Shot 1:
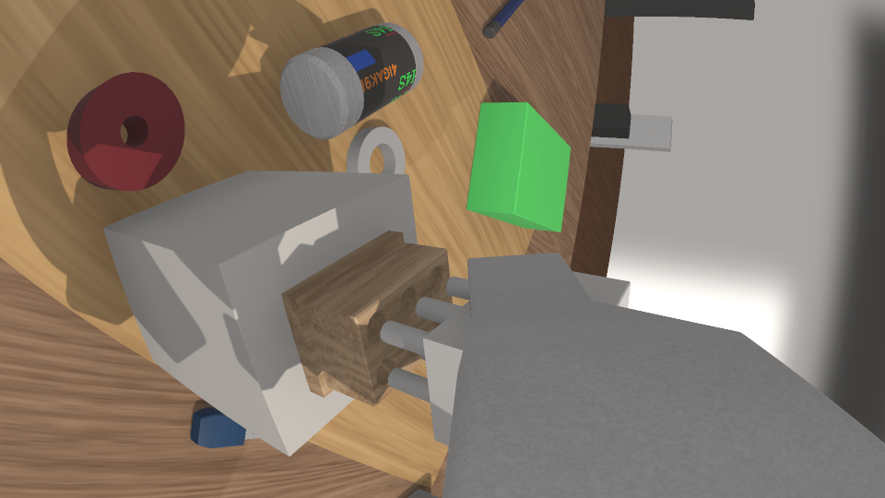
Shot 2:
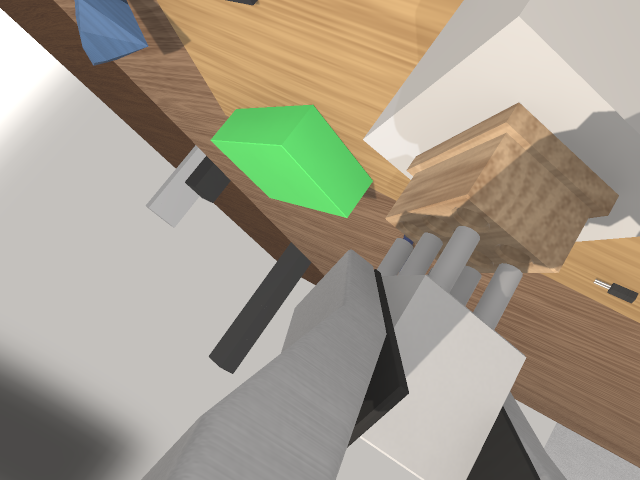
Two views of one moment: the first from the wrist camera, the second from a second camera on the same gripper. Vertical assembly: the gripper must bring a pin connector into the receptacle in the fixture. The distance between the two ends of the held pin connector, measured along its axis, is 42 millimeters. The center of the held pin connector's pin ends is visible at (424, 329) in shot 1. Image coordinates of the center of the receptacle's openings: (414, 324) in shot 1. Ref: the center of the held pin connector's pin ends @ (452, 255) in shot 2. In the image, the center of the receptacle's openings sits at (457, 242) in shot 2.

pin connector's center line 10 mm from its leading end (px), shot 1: (461, 340)
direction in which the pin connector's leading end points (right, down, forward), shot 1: [-0.82, -0.15, 0.56]
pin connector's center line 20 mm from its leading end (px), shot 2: (407, 332)
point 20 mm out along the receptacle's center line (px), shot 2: (411, 316)
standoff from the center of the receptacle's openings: 3.7 mm
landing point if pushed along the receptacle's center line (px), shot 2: (460, 242)
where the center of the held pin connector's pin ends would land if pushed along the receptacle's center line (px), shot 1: (411, 326)
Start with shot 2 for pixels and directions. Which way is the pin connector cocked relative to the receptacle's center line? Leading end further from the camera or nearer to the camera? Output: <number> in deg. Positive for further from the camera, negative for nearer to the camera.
3
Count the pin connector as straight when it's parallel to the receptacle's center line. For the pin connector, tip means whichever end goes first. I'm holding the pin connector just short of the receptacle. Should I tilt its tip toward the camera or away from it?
Toward the camera.
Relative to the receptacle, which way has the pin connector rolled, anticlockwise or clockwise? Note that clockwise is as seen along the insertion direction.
clockwise
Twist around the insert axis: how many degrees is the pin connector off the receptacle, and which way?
2°, clockwise
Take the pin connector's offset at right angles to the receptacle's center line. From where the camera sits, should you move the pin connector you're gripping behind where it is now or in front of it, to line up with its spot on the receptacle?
Behind
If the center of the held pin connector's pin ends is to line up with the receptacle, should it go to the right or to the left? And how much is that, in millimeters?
left, 0.5 mm
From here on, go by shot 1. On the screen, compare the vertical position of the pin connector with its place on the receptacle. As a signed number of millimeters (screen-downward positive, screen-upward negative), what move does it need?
-0.6 mm
